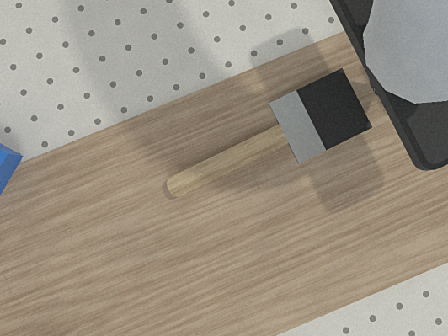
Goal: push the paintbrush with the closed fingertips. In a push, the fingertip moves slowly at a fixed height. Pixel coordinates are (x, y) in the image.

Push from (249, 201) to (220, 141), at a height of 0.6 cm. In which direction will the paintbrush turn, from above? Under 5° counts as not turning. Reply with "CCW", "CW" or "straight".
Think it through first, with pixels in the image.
In the image, it goes mostly up.
The center of mass is at (286, 132).
The push's line passes left of the center of mass.
Pushing up, left of the center of mass, turns it clockwise.
Answer: CW
